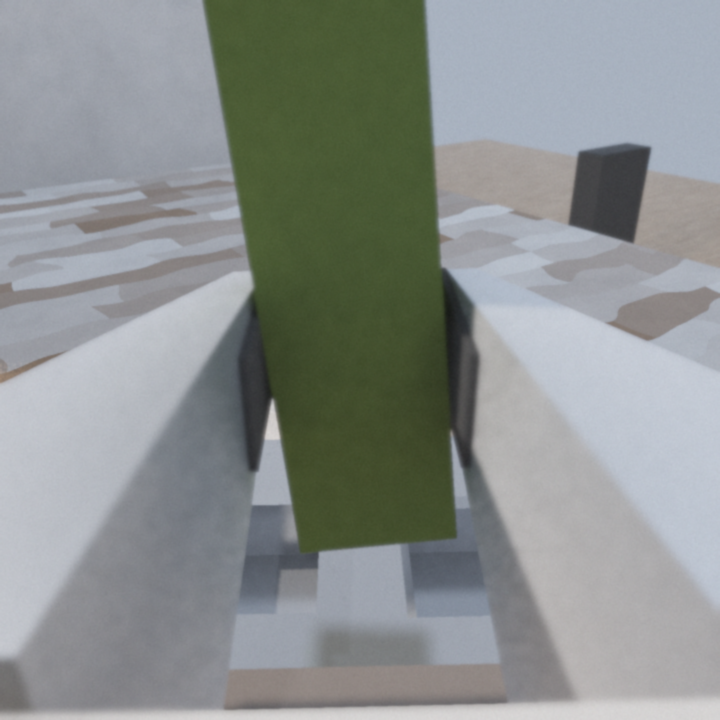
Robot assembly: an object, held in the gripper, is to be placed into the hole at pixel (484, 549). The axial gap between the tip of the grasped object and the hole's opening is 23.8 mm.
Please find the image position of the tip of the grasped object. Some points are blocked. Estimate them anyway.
(375, 501)
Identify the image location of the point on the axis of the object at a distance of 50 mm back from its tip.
(344, 232)
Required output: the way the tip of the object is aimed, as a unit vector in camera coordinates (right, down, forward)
[0.10, 0.91, 0.41]
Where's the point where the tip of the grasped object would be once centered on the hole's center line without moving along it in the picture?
(494, 459)
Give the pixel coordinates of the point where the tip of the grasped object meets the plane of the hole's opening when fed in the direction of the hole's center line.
(375, 596)
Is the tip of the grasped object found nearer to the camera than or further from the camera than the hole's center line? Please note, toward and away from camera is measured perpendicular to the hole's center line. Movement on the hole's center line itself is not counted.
Nearer
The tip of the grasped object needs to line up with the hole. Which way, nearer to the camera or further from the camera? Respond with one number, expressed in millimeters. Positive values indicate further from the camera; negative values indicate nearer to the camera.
16
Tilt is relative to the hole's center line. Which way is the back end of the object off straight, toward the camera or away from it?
Away from the camera, by 2.5°.
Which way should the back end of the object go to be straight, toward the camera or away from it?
Toward the camera, by 2.5°.
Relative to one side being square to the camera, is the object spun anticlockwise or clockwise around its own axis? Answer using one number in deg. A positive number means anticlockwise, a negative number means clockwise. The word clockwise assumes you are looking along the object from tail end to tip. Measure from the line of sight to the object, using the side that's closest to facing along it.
-1.8
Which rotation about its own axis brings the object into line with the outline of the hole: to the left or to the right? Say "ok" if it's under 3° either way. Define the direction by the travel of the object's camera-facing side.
ok
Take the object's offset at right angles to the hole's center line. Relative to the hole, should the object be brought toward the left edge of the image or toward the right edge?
It should be brought toward the right edge.
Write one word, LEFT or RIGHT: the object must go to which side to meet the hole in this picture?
RIGHT
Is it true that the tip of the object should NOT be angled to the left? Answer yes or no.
no
